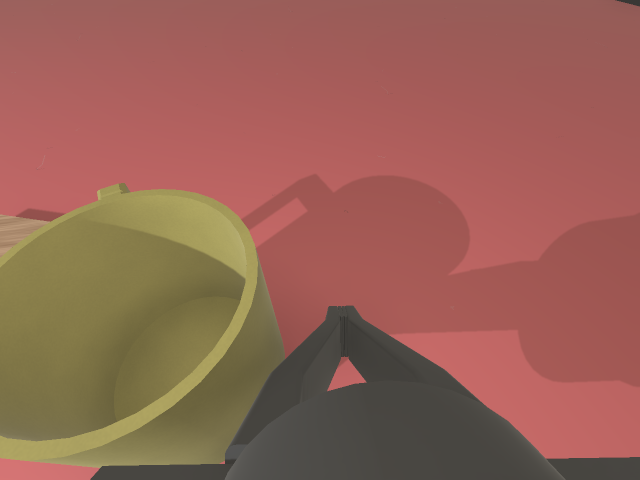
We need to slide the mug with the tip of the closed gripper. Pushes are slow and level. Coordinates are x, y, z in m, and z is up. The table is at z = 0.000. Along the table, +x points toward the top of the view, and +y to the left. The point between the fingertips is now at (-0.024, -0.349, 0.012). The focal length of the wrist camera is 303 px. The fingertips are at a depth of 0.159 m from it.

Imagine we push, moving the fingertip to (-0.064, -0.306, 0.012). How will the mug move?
It slides, and turns clockwise by about 30° (seen from above).

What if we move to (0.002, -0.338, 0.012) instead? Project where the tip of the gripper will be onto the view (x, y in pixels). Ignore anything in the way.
(319, 282)

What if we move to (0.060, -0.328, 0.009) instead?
(305, 213)
